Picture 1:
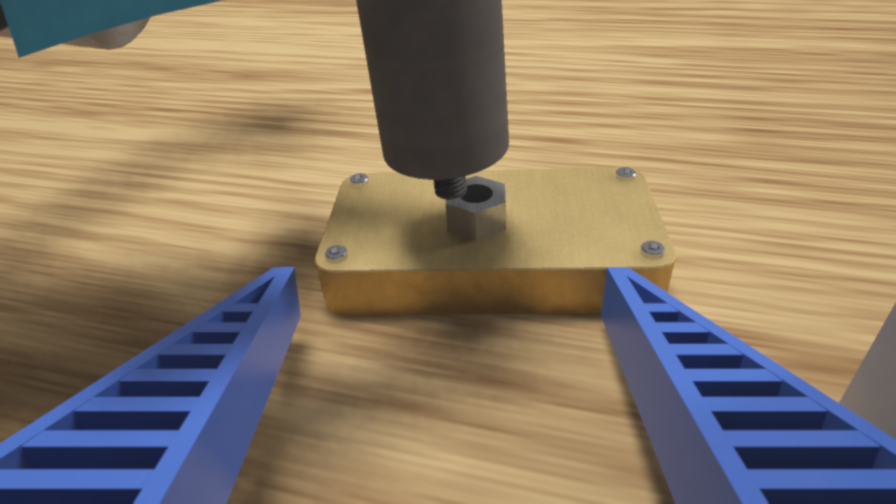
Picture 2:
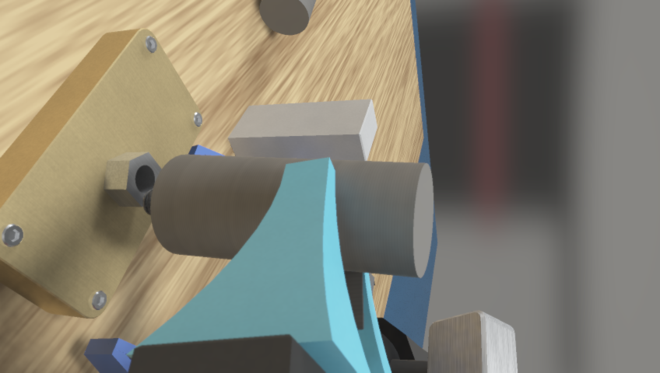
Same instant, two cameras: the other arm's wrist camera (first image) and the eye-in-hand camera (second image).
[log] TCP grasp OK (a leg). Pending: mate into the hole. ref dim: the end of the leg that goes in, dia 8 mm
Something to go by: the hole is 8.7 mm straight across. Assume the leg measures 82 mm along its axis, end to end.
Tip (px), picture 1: (450, 191)
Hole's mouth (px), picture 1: (475, 193)
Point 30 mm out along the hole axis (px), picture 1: (471, 78)
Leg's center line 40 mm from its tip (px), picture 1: (432, 24)
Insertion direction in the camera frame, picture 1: [0.05, 0.78, 0.62]
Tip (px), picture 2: (151, 202)
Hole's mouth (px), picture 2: (145, 179)
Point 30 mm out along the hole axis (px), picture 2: (231, 179)
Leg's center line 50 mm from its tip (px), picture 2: (303, 212)
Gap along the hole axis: 3.1 mm
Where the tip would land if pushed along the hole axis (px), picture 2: (143, 201)
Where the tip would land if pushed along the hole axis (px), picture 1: (451, 201)
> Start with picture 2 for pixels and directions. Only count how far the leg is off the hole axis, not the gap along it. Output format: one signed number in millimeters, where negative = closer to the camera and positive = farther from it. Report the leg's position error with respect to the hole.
-0.8
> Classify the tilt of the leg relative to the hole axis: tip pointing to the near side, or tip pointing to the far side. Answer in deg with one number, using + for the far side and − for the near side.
1.4
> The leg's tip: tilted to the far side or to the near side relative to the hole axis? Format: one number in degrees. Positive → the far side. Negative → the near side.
1.4
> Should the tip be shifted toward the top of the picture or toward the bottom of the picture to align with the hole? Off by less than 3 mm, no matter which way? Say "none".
Up
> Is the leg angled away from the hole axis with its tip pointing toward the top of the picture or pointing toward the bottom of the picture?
Up
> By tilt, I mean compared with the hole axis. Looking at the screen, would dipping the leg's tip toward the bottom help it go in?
Yes
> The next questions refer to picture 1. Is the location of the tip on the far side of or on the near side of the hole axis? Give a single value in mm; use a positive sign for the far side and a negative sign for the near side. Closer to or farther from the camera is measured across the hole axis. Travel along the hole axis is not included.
-3.3
